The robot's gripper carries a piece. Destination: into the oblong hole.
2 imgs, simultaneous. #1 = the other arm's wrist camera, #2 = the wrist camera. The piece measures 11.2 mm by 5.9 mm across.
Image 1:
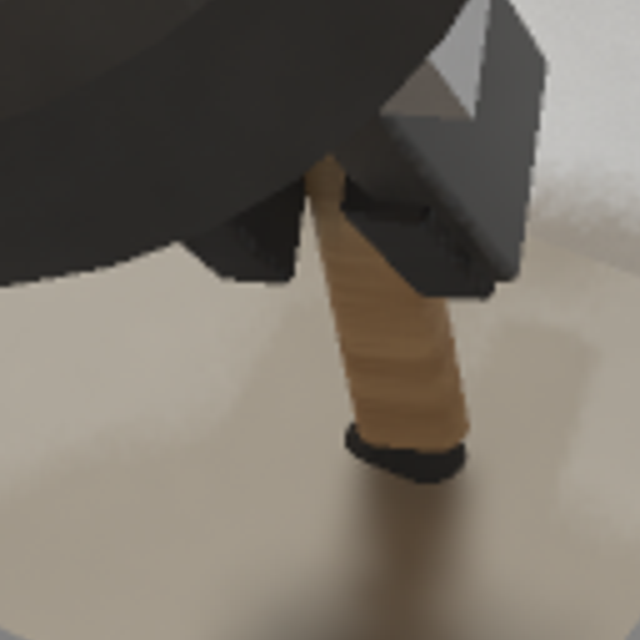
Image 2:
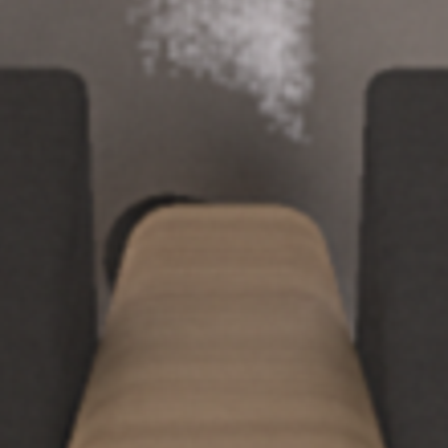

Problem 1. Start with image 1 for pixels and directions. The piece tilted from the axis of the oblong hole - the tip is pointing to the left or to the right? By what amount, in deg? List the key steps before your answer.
Tip at [413, 428]
20 mm back along its center line: [385, 284]
If it were straight, that would be at [405, 277]
The difference has a component of 20.8 px to the left
At about 10.67 px/mm, that's 20.8 / 10.67 = 1.9 mm
Its back end leans asin(1.9 / 20) = 5° that way, so its tip points to the right
Answer: Right, 5°

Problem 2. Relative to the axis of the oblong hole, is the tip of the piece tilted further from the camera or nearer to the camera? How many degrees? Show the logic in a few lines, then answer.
Tip at [413, 428]
20 mm back along its center line: [385, 284]
If it were straight, that would be at [405, 277]
The difference has a component of 5.4 px nearer to the camera
At about 7.29 px/mm, that's 5.4 / 7.29 = 0.7 mm
Its back end leans asin(0.7 / 20) = 2° that way, so its tip points further from the camera
Answer: Further, 2°

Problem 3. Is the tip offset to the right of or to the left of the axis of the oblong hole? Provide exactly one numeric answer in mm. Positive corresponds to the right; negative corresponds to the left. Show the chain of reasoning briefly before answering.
Tip at [413, 428], oblong hole at [405, 446]
Gap along the axis ≈ 1.6 mm
Pushed straight in, it lands at [414, 440]
Its miss has a component of 9.1 px to the right
Scale that way ≈ 10.18 px/mm
Offset = 9.1 / 10.18 = 0.9 mm
Answer: 0.9

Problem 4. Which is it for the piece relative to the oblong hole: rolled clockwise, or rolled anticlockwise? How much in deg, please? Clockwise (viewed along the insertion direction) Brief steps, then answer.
Across its tip, its midline runs from [359, 423] to [468, 433]
Matched to the oblong hole, that would run from [365, 411] to [462, 445]
So it's rolled about 17° anticlockwise
Answer: Anticlockwise, 17°
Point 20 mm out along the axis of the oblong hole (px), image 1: [397, 296]
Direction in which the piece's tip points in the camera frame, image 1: [0.12, 0.70, 0.70]
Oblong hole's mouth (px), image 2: [213, 272]
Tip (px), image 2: [226, 257]
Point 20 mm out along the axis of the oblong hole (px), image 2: [244, 305]
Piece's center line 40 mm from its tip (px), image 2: [226, 390]
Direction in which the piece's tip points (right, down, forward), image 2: [0.00, -0.18, 0.98]
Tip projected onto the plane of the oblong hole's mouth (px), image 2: [224, 255]

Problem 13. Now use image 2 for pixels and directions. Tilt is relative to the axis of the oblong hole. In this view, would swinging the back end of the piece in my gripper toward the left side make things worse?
Yes

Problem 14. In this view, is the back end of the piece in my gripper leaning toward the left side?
Yes

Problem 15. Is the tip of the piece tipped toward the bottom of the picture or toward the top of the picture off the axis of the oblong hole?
Up
